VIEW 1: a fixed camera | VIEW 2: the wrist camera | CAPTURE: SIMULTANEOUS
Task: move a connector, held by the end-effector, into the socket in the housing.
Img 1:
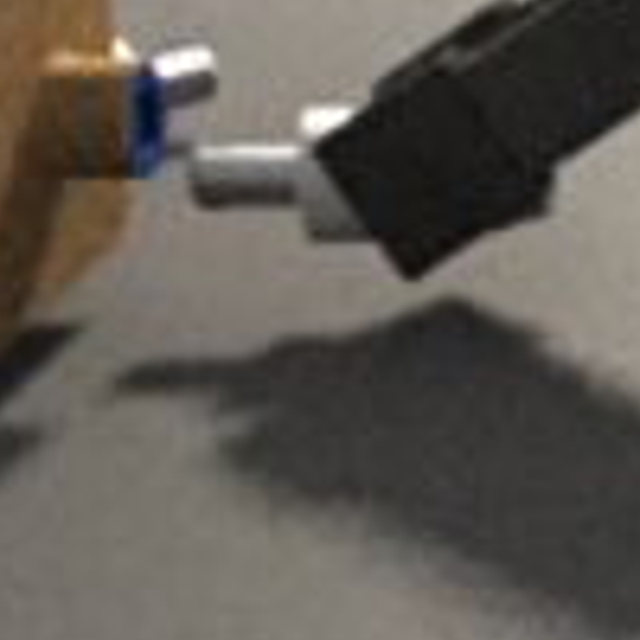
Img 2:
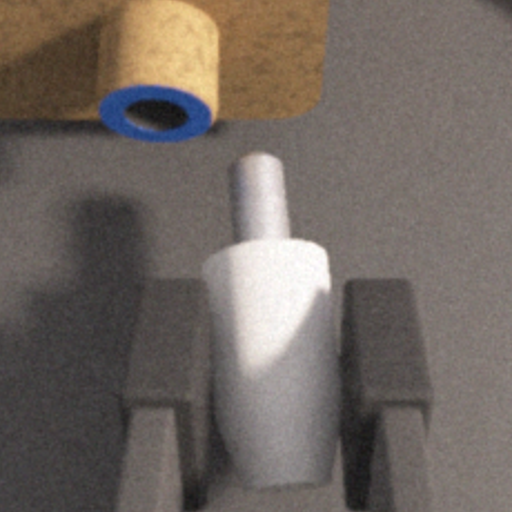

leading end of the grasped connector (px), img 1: (192,179)
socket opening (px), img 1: (147,118)
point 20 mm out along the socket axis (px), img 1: (366,119)
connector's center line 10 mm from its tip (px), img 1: (301,177)
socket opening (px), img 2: (156,115)
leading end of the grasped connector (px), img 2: (253,161)
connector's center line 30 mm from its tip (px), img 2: (284,458)
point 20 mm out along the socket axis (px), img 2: (147,324)
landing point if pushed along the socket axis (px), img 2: (253,158)
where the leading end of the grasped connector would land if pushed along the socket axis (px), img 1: (189,179)

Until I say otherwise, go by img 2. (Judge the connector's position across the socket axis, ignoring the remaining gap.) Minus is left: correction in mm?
-9 mm

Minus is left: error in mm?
9 mm

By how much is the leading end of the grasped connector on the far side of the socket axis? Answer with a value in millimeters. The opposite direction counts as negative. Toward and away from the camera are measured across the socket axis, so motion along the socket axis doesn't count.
8

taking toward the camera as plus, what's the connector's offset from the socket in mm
-8 mm

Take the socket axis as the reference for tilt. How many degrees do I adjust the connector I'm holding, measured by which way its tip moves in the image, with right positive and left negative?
6°

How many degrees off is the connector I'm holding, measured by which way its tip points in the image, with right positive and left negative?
-6°

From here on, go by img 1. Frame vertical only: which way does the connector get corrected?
Toward the top

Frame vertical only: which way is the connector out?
Toward the bottom
